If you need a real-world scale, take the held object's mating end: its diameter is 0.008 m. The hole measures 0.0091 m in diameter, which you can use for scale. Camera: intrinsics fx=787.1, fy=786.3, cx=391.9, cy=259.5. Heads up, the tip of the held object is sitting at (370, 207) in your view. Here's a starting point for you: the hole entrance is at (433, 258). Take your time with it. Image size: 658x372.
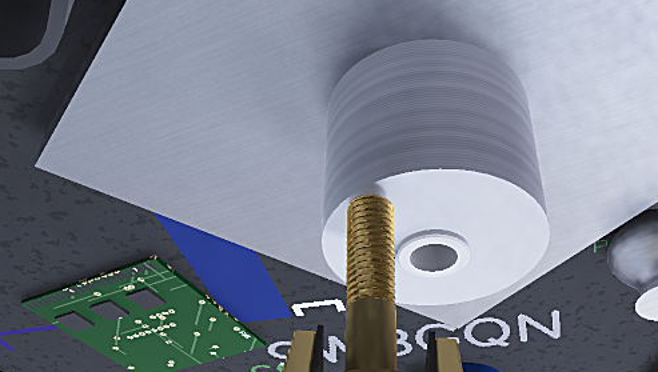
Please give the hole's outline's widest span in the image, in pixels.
48 px

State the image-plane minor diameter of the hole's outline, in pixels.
28 px

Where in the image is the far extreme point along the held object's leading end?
(371, 221)

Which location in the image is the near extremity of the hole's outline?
(433, 243)

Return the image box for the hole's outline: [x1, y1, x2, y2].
[409, 243, 457, 271]

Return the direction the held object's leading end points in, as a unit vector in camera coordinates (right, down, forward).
[-0.02, -0.82, 0.58]

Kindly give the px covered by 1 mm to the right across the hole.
5.3

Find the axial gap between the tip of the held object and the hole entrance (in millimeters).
1.5 mm

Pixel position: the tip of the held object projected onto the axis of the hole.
(434, 264)

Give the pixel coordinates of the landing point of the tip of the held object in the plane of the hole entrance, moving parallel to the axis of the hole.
(370, 201)

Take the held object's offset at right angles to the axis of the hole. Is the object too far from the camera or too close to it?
Too close to the camera, by 17.3 mm.

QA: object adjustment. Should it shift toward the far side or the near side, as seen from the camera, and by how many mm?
Far side, 17.3 mm

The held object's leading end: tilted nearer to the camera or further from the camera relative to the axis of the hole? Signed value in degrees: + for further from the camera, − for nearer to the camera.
0

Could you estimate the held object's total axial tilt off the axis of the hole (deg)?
0°
